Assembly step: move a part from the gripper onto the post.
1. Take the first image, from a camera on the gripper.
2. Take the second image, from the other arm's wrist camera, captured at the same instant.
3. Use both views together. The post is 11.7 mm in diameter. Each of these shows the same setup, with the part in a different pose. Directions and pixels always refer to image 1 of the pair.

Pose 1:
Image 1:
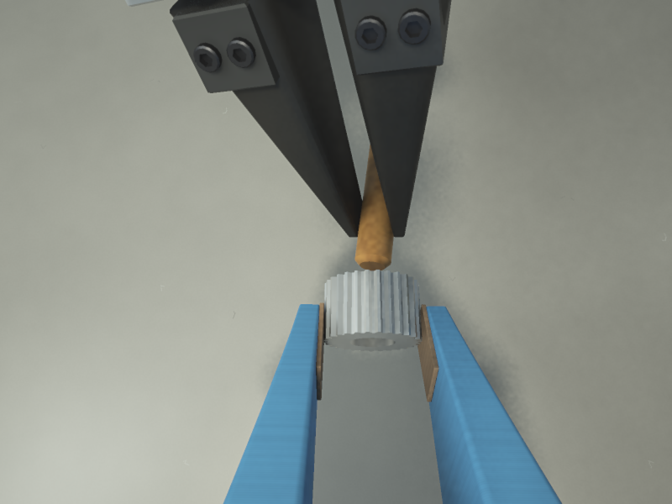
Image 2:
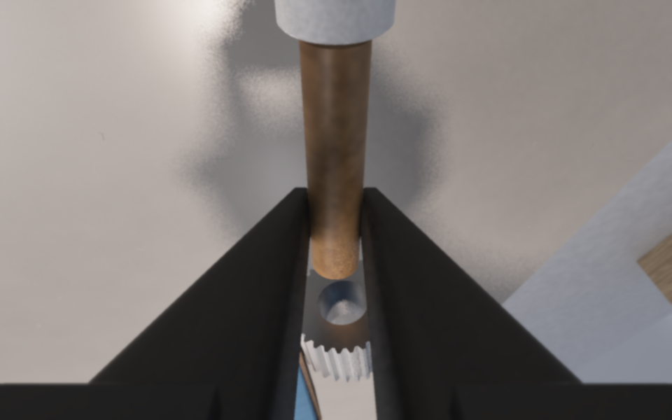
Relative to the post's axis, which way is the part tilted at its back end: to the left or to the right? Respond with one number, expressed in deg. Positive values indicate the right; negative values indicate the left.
7
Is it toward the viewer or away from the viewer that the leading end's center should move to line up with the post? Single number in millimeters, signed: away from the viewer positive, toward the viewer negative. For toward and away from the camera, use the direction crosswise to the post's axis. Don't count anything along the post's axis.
6
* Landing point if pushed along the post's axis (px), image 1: (374, 260)

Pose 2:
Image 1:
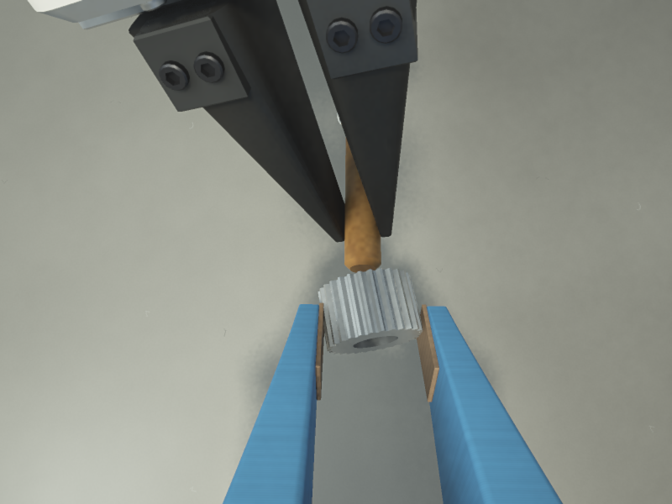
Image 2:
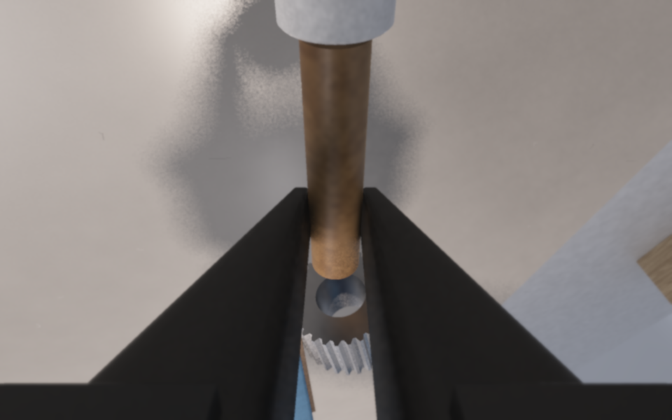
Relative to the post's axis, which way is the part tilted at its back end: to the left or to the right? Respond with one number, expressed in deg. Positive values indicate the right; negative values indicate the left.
11
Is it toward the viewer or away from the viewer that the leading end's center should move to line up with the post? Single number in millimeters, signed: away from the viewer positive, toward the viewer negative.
4
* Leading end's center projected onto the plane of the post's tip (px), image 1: (363, 264)
